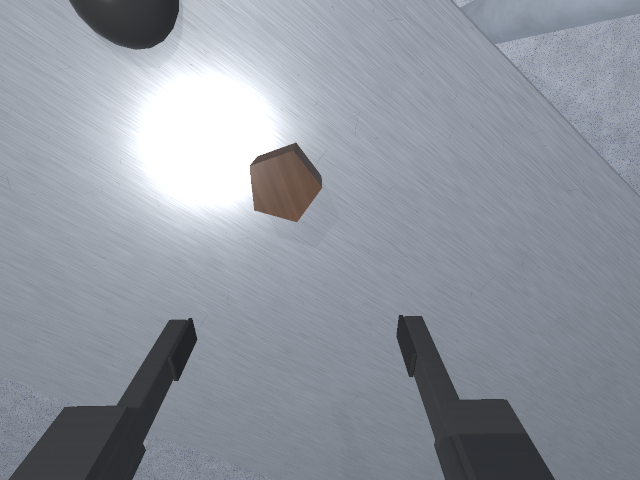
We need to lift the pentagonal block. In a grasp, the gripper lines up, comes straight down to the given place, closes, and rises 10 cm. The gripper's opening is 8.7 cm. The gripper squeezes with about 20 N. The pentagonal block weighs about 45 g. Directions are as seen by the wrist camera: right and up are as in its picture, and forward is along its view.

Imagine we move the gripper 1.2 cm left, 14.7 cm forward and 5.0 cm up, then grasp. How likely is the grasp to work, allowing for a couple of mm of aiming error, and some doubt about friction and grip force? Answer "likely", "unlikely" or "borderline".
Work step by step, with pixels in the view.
Open fingertips: [246, 227] and [343, 225]
Their height above the table: 1.2 cm
Way in: clear.
Between the pads: nothing. They close 0.8 cm to the side of it.
Answer: unlikely
